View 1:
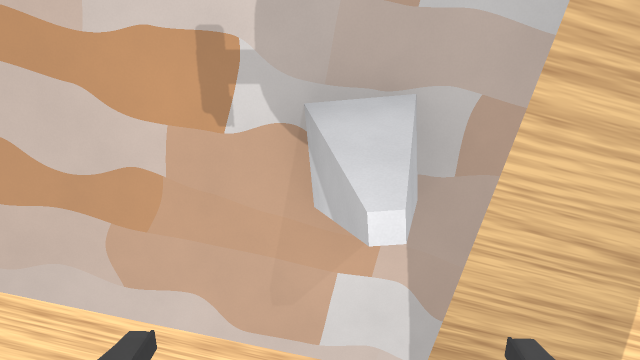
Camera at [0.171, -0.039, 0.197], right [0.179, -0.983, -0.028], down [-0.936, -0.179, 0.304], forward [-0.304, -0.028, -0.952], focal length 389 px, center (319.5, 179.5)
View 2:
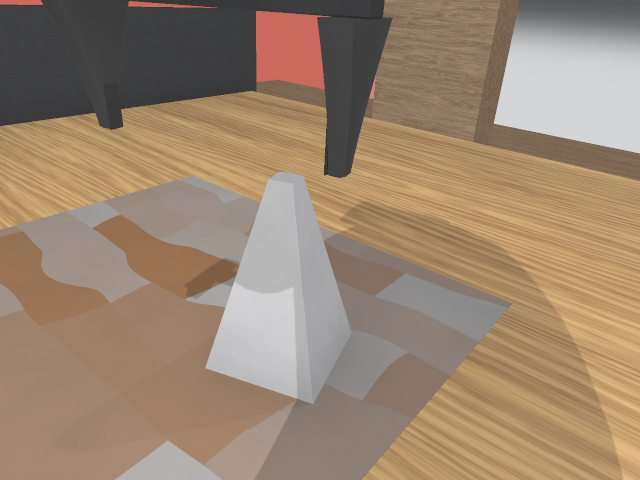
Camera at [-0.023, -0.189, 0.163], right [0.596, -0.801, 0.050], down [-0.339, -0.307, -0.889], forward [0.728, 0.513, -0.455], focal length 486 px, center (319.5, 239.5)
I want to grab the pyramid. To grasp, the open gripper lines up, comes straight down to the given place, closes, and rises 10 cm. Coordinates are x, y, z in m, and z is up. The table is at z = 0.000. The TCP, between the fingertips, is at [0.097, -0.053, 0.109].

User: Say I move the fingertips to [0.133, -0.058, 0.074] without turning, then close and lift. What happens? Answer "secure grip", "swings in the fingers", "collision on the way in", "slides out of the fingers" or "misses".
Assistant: secure grip

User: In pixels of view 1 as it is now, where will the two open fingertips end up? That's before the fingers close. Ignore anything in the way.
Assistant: [221, 182] and [511, 185]

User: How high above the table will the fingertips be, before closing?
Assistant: 0.074 m

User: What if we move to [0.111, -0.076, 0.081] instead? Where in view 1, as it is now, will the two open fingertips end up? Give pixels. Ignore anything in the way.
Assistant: [263, 259] and [553, 263]

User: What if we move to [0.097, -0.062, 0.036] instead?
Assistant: [244, 232] and [456, 234]
